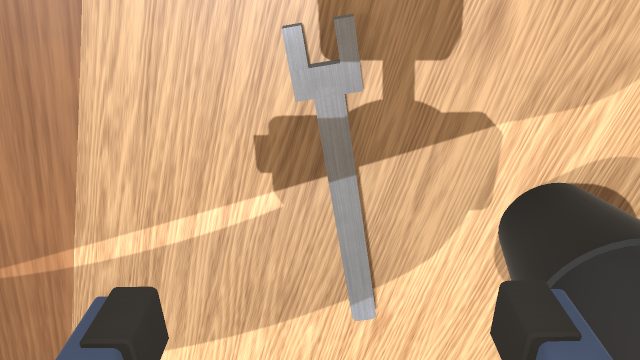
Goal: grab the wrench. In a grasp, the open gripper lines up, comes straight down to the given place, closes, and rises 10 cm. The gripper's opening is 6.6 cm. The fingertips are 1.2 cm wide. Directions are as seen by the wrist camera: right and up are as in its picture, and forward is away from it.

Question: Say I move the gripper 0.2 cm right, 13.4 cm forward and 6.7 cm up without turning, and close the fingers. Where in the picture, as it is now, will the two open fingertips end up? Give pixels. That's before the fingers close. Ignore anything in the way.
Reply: (261, 99) and (393, 97)

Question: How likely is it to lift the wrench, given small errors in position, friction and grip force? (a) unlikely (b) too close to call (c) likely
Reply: c

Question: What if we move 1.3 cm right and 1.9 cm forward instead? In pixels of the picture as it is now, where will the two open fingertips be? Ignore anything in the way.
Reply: (243, 290) and (516, 286)

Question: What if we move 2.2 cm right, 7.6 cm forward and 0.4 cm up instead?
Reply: (295, 241) and (475, 238)

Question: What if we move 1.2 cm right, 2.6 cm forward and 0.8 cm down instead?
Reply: (244, 313) and (501, 309)

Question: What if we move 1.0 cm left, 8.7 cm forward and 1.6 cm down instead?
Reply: (214, 287) and (382, 285)

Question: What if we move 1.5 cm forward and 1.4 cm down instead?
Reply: (186, 352) and (468, 348)

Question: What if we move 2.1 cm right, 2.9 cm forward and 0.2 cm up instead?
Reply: (281, 273) and (530, 269)

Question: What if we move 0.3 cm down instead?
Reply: (164, 330) and (493, 325)

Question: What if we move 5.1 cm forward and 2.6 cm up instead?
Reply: (220, 181) and (430, 177)
